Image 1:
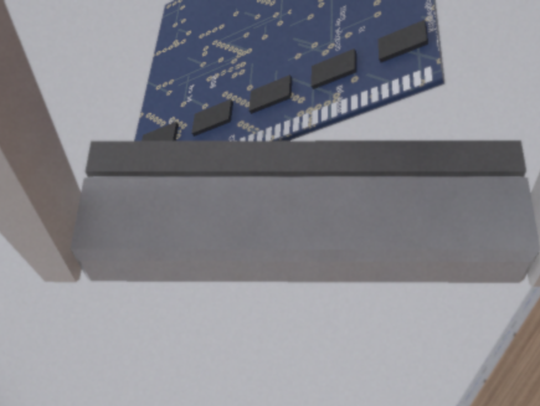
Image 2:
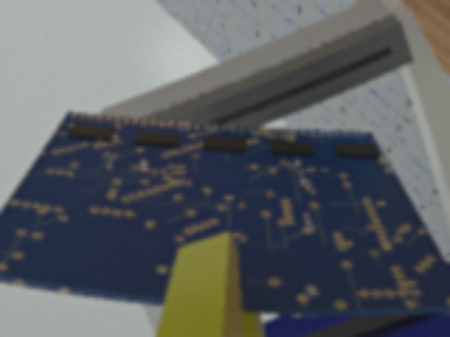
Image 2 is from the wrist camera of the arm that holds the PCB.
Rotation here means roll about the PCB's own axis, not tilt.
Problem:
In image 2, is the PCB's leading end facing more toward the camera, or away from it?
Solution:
Away

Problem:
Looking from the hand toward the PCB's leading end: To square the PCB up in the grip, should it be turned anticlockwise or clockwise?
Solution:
Anticlockwise
